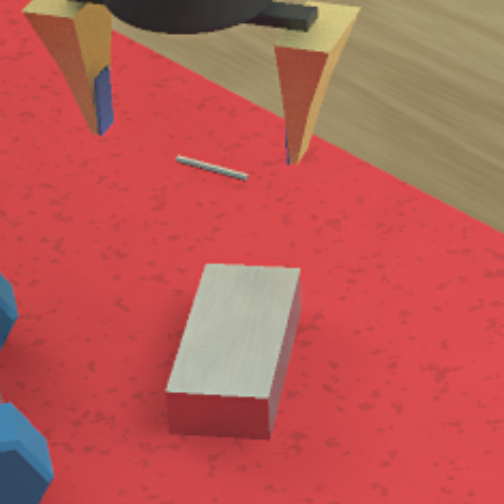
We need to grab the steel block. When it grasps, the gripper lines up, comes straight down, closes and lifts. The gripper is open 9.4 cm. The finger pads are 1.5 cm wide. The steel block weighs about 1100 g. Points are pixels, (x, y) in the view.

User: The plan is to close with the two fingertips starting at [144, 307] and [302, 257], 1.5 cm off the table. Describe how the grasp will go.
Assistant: It slips out as the fingers close.
